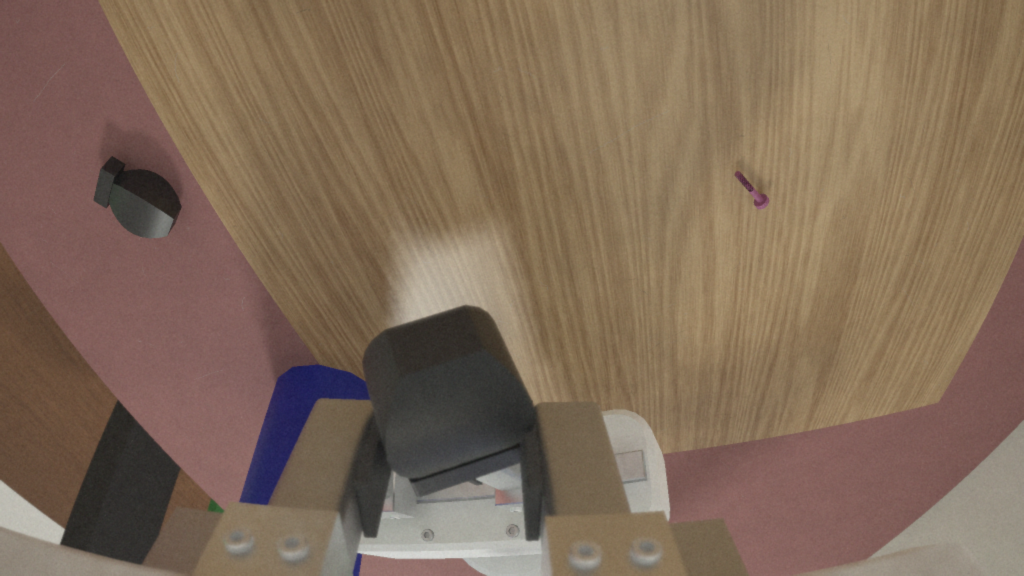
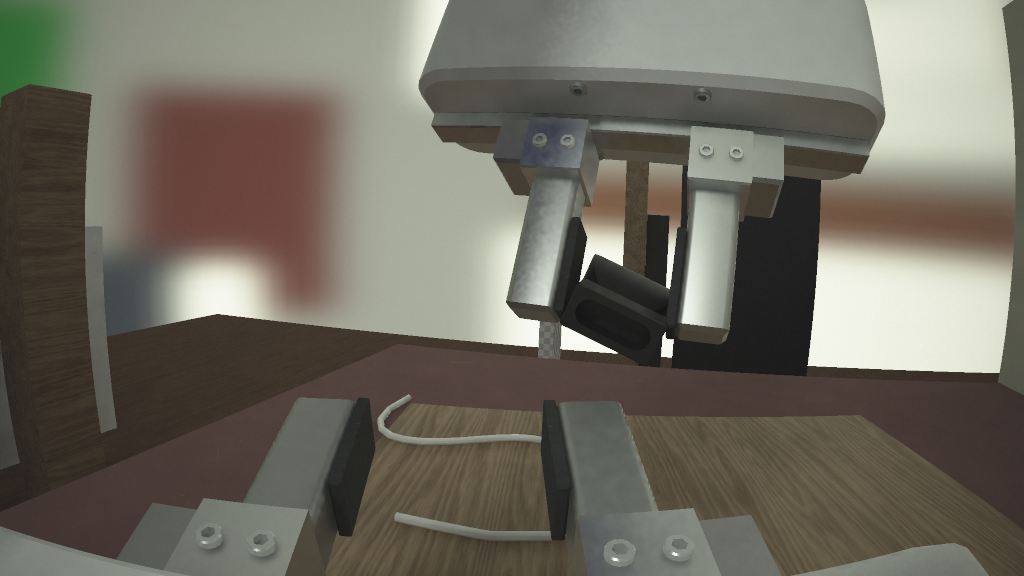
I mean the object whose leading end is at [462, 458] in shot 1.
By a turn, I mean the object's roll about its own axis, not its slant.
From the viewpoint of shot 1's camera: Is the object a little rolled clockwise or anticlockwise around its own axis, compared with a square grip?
Anticlockwise

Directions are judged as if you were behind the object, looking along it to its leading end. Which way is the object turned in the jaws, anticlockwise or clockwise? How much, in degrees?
Anticlockwise, 20°

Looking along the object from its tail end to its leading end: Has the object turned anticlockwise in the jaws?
Yes
